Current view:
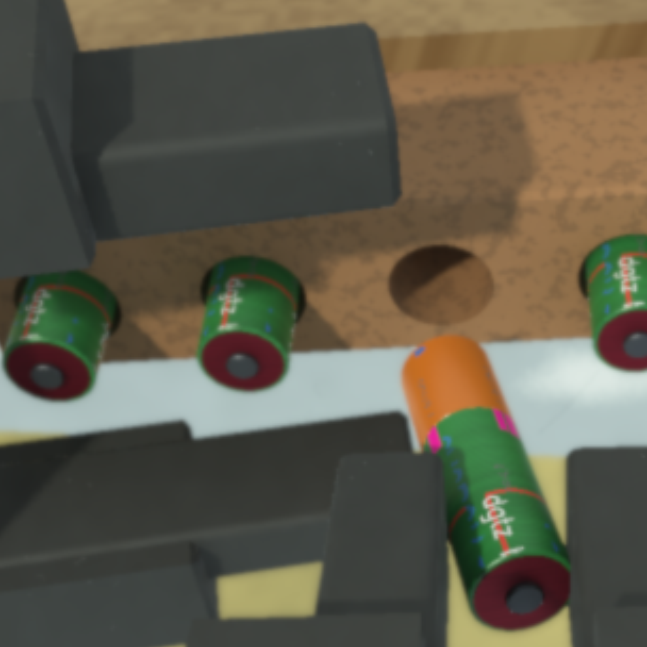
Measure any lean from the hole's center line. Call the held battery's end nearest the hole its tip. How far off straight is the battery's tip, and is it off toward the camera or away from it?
11°, away from the camera
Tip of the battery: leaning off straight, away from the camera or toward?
Away
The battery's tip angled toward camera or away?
away
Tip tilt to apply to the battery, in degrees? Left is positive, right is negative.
-12°
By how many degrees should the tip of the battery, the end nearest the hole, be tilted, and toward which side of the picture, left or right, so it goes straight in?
12° to the right
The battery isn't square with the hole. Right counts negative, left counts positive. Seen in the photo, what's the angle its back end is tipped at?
-12°
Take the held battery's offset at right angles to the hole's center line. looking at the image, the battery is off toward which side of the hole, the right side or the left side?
the right side
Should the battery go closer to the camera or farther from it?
Closer
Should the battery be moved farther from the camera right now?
No
